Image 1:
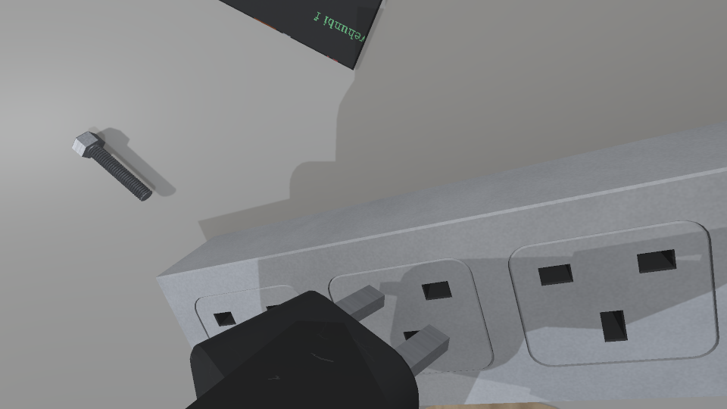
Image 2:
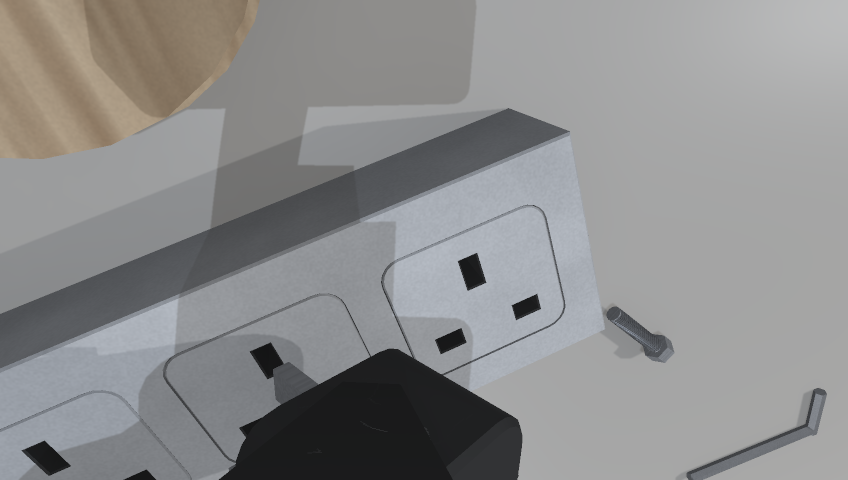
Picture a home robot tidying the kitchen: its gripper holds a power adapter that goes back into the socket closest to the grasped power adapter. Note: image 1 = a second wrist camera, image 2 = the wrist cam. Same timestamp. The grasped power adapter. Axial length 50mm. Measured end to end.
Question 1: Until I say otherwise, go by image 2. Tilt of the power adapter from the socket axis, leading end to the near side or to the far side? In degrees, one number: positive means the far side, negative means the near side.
4
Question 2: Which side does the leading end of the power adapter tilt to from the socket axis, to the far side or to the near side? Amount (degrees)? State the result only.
4 degrees to the far side
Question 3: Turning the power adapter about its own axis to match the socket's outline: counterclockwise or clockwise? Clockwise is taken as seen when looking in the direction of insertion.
counterclockwise
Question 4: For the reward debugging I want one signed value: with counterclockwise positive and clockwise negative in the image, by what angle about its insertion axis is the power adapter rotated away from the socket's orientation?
-22°
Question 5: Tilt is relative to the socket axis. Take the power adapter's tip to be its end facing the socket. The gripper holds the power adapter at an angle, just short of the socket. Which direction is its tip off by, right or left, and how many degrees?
Left, 31 degrees
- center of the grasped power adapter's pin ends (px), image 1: (403, 341)
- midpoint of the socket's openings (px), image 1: (408, 323)
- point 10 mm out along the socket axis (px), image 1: (402, 345)
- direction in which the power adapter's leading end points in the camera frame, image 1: [0.73, -0.26, 0.63]
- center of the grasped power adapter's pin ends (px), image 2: (283, 406)
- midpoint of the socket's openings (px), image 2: (283, 383)
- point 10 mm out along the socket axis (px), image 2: (283, 412)
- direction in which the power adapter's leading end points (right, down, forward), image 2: [-0.73, -0.27, 0.63]
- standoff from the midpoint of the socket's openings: 8.2 mm
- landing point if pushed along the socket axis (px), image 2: (282, 383)
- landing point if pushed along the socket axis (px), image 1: (408, 323)
